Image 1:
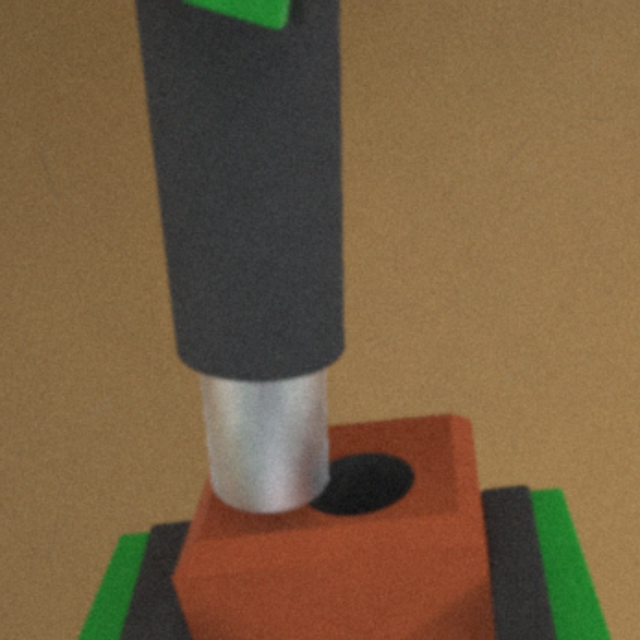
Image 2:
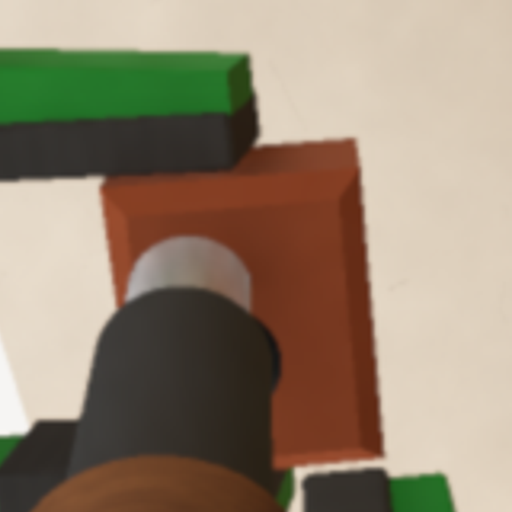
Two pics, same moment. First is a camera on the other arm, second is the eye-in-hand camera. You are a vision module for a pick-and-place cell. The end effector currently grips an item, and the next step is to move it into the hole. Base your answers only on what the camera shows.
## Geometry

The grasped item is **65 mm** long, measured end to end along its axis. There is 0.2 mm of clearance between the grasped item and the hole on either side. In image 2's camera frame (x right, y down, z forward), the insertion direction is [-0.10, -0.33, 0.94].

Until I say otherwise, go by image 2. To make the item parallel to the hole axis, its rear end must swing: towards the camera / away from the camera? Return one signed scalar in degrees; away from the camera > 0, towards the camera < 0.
-8
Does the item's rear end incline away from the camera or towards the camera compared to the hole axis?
away
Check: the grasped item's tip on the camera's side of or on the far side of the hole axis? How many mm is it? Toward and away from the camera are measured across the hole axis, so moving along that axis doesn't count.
camera's side, 7.8 mm
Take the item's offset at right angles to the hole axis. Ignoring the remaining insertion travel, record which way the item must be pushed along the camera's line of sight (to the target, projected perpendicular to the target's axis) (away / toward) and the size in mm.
Away, 7.8 mm
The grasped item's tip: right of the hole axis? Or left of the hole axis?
left
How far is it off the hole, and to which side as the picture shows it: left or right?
4.3 mm to the left
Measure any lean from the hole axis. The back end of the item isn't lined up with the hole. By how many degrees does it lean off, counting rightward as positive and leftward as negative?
+3°
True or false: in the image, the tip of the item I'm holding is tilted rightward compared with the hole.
False
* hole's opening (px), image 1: (359, 482)
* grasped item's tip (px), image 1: (271, 481)
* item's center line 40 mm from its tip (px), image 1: (245, 77)
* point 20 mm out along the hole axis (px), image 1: (328, 314)
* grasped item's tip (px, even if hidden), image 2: (191, 290)
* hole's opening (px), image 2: (221, 364)
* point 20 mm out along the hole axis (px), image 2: (209, 439)
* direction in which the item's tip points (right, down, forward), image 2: [-0.12, -0.46, 0.88]
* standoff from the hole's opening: 2.5 mm
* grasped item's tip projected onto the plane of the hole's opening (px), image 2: (192, 283)
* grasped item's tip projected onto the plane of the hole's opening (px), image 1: (276, 500)
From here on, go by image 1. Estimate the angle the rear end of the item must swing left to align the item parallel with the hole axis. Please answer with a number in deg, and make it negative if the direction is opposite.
8
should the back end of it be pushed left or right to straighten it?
left
